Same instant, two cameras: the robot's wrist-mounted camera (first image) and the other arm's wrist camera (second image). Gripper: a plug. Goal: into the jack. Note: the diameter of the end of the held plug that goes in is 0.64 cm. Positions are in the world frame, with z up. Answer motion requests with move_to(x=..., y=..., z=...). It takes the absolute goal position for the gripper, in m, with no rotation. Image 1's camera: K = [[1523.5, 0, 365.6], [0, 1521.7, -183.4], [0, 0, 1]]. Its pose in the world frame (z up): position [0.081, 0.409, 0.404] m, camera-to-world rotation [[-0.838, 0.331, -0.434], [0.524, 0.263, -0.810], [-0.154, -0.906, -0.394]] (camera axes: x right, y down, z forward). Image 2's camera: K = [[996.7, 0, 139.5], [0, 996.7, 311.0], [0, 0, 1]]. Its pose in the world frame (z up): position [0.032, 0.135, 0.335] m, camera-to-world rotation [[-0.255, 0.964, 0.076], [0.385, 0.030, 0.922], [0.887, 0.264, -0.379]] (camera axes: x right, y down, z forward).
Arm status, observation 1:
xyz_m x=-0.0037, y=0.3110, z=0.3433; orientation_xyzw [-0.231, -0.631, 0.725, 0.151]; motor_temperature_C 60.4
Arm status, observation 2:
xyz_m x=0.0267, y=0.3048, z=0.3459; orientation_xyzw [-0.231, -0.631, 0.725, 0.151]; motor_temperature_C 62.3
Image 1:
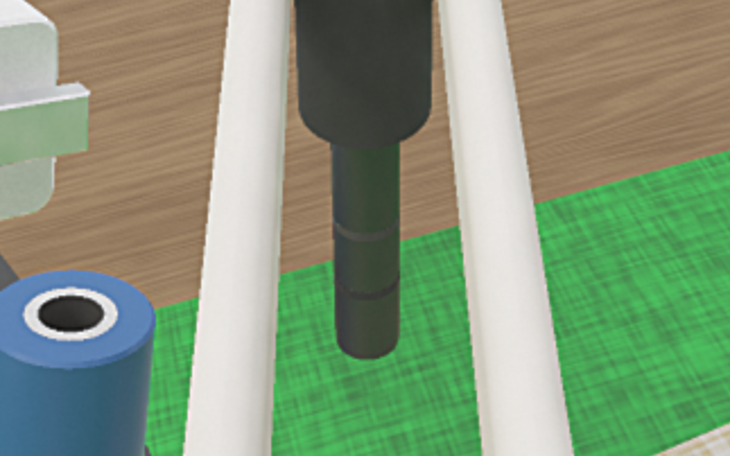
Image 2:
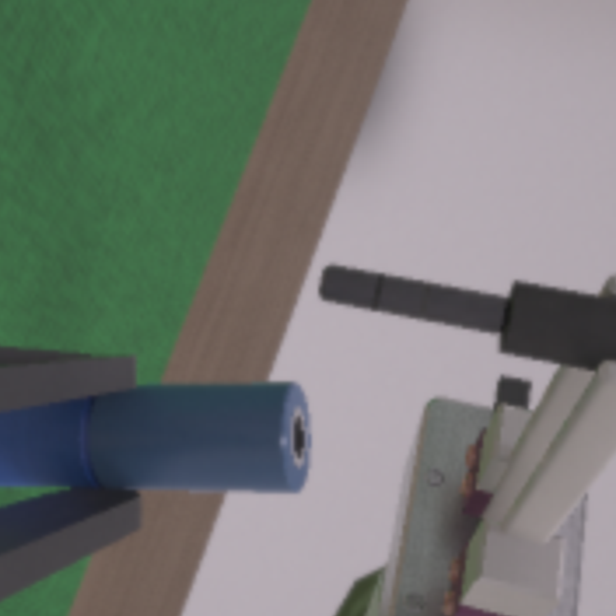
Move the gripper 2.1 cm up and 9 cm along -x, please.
move_to(x=-0.0633, y=0.3048, z=0.3669)

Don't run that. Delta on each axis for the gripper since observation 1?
x=0.0304, y=-0.0062, z=0.0026
